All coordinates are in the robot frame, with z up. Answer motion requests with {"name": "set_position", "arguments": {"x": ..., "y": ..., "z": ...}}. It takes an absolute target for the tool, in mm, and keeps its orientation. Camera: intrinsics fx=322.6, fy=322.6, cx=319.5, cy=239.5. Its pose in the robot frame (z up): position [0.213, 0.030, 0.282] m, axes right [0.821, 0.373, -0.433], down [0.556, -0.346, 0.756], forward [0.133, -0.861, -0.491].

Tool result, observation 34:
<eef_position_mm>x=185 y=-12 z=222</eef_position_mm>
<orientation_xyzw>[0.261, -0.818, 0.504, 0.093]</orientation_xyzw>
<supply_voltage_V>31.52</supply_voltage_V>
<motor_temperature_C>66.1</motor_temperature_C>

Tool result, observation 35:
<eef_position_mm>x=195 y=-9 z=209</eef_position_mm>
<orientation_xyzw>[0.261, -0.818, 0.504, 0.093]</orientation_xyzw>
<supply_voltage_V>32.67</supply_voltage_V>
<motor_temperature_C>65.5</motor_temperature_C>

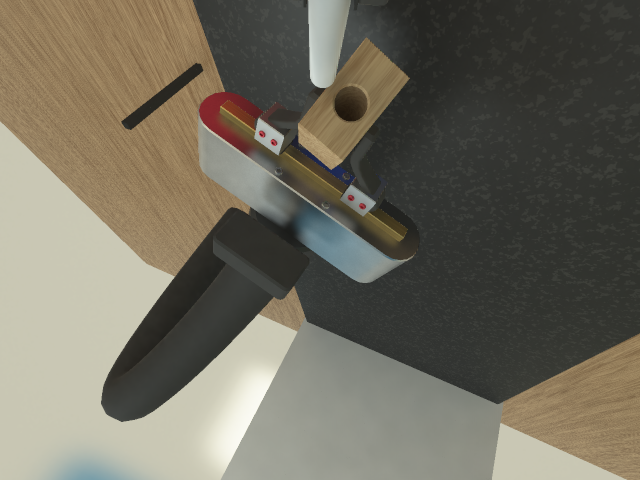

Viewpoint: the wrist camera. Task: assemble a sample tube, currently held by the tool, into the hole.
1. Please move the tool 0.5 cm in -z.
{"name": "set_position", "arguments": {"x": 195, "y": -9, "z": 204}}

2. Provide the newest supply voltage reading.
32.67 V

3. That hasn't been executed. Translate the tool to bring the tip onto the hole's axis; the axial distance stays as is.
{"name": "set_position", "arguments": {"x": 210, "y": -10, "z": 210}}

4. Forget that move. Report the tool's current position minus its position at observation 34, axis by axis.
x=10 y=3 z=-13

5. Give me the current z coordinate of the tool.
209 mm
